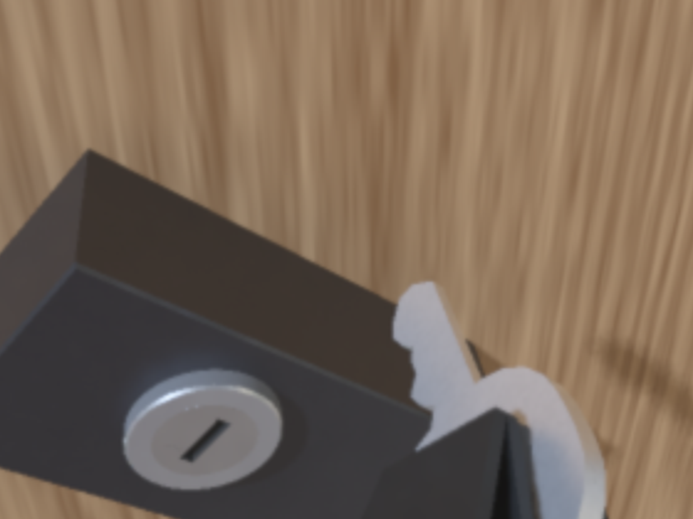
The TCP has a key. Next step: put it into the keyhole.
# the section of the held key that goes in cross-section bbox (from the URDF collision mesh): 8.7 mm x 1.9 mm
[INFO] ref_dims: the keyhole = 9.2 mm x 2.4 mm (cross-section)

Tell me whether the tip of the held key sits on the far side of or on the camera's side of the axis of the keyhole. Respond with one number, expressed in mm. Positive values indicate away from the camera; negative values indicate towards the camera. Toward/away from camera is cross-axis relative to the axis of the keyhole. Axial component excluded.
-24.7
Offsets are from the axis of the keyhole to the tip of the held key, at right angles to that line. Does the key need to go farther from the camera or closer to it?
Farther from the camera, by 24.7 mm.
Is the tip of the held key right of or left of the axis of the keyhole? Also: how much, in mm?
Right, 30.2 mm
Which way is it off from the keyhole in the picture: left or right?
Right
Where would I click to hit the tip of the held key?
(411, 295)
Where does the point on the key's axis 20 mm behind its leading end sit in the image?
(447, 394)
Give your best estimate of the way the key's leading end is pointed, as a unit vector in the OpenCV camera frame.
[-0.27, -0.40, 0.87]
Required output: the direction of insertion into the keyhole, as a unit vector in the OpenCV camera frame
[-0.27, -0.53, 0.80]
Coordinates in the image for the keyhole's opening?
(205, 440)
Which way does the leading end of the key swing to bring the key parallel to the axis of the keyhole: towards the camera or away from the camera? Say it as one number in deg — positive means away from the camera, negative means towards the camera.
-8.6
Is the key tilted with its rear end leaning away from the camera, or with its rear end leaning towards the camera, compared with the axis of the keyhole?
Towards
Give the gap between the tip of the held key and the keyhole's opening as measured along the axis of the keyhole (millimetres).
4.3 mm
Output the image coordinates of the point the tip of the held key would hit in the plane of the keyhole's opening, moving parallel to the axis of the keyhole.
(404, 273)
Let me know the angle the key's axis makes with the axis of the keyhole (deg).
8.6°
